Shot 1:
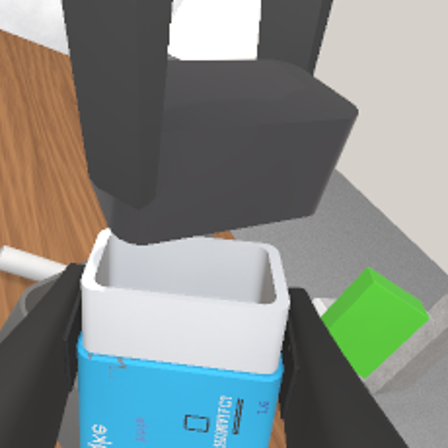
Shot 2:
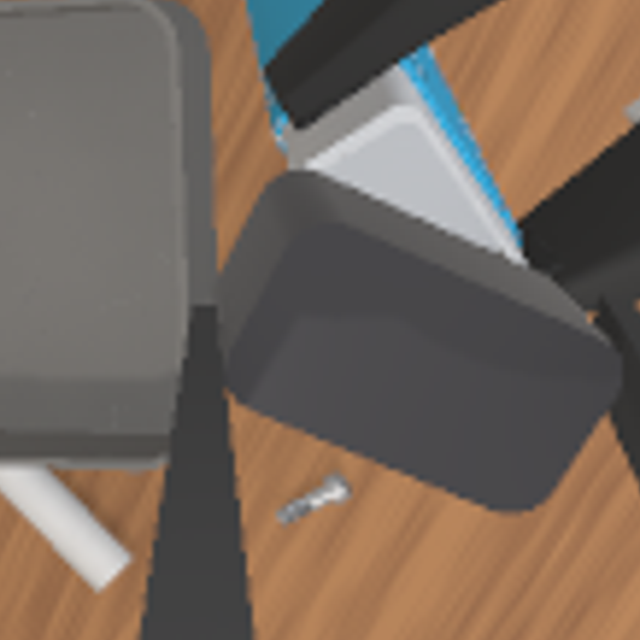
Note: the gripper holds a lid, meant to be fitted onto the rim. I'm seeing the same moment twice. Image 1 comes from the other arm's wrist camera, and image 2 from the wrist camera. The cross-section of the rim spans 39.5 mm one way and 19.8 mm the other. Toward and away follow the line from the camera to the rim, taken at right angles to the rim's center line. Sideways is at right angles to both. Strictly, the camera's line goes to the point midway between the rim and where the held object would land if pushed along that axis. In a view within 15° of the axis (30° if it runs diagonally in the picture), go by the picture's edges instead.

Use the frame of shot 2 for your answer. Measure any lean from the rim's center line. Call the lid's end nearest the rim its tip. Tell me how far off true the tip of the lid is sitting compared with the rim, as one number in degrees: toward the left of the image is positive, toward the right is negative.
5°

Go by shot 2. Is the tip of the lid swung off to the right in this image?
No.

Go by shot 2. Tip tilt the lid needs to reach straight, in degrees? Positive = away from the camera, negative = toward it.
-9°

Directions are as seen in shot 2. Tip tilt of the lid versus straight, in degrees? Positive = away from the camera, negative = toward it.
+9°

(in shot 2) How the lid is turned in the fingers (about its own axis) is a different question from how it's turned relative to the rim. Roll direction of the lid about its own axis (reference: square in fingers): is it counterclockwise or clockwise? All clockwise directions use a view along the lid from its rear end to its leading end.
clockwise

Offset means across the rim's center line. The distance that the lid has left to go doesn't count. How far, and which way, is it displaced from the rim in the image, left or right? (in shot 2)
7 mm left

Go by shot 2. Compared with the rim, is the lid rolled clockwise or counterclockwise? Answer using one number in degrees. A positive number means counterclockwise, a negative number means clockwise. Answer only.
28

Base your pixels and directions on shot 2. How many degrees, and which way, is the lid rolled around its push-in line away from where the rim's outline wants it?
28° counterclockwise.

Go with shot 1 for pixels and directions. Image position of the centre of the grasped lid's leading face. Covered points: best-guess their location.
[204, 187]

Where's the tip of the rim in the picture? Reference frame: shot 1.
[185, 264]

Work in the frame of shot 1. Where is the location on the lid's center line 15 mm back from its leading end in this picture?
[220, 125]

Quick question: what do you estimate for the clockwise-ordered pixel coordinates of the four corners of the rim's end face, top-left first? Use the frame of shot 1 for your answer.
[101, 226], [277, 244], [292, 312], [77, 288]

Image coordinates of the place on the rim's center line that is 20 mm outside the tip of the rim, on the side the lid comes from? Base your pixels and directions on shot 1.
[192, 177]

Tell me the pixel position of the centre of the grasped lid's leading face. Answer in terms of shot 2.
[386, 306]

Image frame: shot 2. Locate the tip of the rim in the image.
[419, 241]

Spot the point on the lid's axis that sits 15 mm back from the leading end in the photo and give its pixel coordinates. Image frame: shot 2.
[410, 349]

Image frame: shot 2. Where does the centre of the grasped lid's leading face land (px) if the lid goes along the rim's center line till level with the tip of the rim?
[370, 253]

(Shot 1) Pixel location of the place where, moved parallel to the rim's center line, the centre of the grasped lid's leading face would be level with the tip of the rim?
[198, 246]

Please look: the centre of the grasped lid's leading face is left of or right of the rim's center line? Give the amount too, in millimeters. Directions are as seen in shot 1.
2 mm right

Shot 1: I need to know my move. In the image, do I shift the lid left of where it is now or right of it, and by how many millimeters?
Left of it, 2 mm
